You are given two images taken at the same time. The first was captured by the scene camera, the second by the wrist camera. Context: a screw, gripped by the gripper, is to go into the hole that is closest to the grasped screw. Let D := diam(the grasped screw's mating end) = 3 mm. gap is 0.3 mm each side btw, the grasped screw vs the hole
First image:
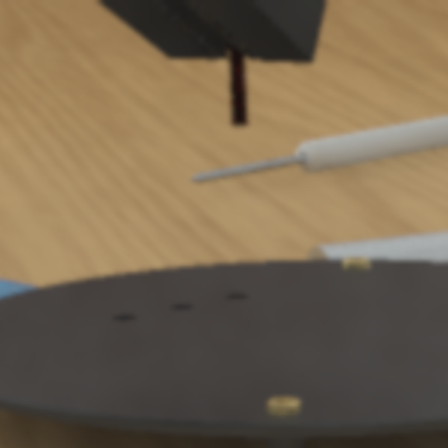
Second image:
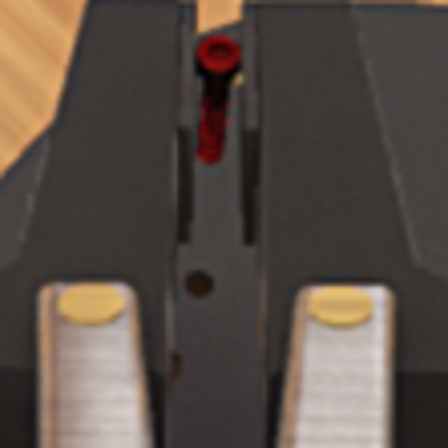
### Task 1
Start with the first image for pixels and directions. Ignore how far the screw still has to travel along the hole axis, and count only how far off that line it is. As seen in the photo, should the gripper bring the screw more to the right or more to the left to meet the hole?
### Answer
It should bring it more to the left.
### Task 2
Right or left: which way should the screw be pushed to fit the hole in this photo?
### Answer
It should be pushed to the left.
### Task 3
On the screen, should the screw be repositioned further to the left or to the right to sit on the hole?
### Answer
It should be repositioned further to the left.
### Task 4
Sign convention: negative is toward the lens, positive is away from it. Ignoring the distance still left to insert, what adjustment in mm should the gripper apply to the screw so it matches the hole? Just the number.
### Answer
-2.0
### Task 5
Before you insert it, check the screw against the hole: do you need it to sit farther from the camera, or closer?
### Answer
Closer
